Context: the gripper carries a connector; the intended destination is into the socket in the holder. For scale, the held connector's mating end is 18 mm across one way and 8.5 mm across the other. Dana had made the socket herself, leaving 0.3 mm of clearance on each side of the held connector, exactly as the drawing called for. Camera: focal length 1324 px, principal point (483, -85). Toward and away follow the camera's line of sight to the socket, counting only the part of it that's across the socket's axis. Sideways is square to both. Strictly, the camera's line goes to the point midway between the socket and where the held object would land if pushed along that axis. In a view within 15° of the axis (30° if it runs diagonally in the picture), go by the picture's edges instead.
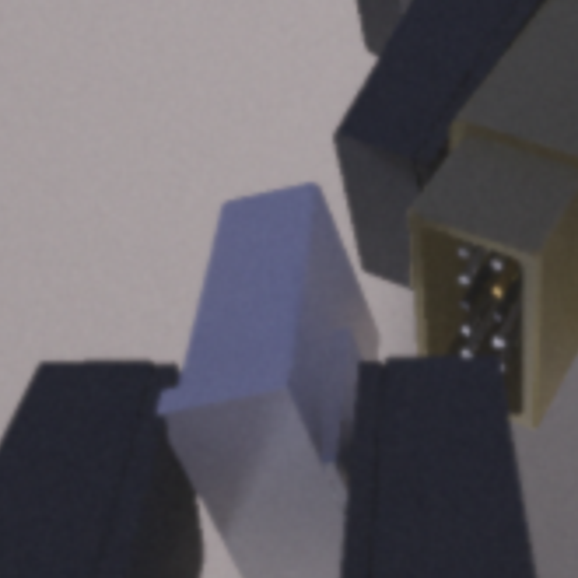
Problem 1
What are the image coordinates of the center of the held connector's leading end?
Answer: (303, 271)
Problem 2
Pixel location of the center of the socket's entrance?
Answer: (473, 324)
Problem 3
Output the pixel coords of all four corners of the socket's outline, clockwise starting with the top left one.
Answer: (419, 223), (523, 260), (523, 419), (428, 381)
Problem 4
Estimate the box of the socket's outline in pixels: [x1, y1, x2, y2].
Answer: [419, 223, 523, 419]
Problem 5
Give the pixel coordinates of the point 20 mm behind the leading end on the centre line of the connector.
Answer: (273, 470)
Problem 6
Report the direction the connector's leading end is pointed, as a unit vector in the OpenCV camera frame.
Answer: [-0.02, -0.46, 0.89]
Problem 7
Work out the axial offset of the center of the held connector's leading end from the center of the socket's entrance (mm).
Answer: 2.3 mm
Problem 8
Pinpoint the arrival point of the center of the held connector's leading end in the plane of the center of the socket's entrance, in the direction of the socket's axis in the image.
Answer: (318, 252)
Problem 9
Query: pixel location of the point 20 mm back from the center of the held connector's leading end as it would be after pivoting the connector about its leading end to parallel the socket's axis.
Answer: (151, 459)
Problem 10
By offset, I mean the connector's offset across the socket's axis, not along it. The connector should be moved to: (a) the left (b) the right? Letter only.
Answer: b
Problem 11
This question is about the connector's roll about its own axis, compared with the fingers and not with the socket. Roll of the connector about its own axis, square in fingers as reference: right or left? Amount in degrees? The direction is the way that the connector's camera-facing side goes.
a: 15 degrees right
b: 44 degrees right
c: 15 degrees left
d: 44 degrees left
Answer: c
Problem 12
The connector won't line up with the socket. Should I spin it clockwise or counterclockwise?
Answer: Spin it 15° clockwise.
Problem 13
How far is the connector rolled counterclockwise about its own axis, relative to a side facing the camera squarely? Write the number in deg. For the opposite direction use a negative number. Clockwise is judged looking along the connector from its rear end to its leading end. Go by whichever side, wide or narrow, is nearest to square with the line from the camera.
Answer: 25
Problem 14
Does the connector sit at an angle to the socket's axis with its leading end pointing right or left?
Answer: left
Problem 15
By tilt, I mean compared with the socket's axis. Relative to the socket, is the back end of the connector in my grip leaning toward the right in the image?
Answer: Yes
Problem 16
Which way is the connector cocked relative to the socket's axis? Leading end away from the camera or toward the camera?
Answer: away
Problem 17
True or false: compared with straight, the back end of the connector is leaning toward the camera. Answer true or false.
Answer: true
